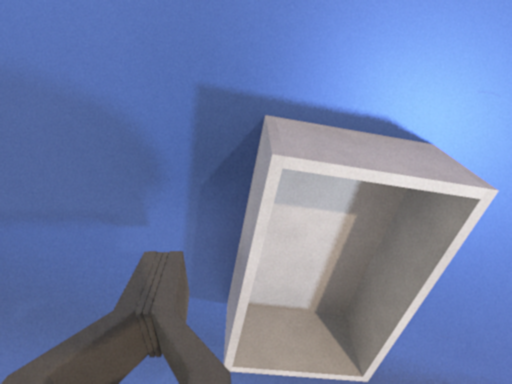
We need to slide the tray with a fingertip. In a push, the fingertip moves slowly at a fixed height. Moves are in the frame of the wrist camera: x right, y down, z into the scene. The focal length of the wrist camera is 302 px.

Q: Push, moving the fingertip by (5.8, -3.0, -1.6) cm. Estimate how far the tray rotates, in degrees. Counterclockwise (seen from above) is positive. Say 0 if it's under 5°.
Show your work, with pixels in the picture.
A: The push goes from (167, 273) to (321, 198).
In the picture, it goes mostly right.
The center of mass is at (320, 256). Projected to the push's height, it's at (330, 290).
The push's line passes above the center of mass.
Pushing right, above the center of mass, turns it clockwise.
Answer: -24

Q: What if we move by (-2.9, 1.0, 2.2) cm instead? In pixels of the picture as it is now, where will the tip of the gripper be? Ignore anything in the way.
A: (119, 282)
